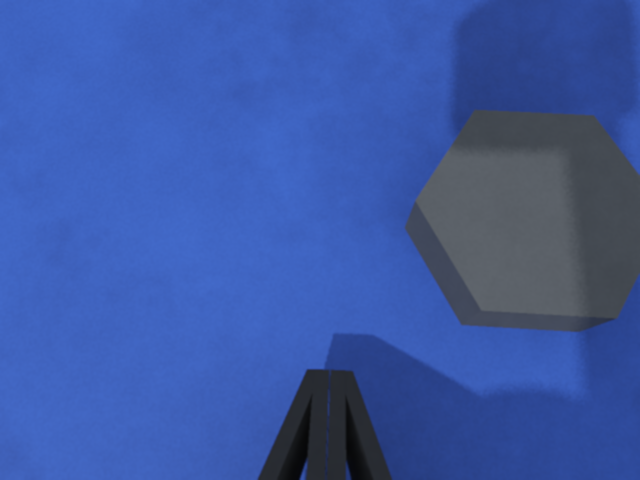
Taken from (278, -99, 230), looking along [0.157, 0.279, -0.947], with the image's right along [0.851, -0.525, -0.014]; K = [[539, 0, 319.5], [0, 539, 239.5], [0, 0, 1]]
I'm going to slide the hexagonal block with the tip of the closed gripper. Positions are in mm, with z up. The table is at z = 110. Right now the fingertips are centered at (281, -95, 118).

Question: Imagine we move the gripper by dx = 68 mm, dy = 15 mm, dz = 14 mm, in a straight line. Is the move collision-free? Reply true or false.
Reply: false

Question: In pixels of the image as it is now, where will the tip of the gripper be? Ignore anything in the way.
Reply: (575, 142)

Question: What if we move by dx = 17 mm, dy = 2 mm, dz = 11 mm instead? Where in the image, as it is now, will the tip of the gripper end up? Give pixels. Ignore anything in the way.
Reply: (398, 332)
